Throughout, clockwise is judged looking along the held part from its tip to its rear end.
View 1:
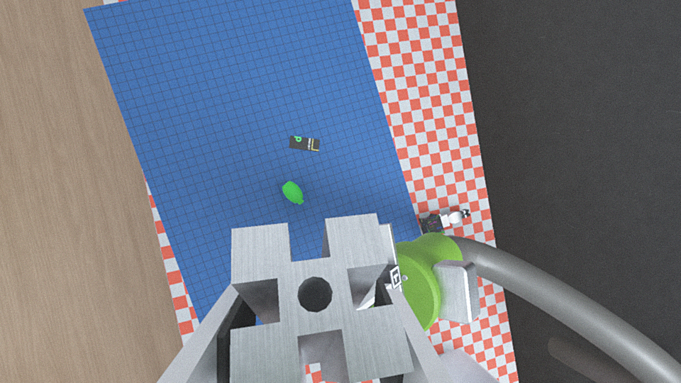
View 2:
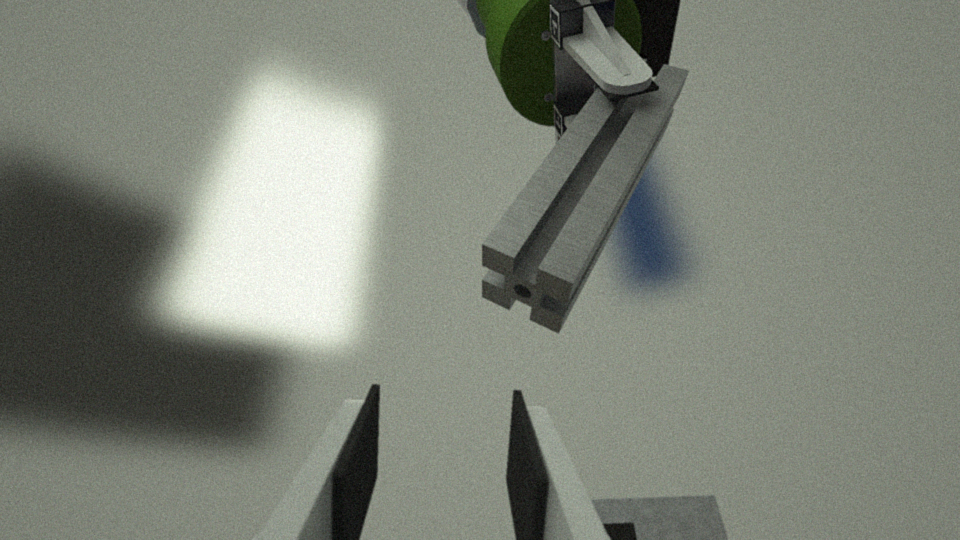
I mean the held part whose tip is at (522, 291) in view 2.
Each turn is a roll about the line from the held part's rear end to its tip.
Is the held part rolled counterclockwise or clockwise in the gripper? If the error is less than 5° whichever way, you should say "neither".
Clockwise
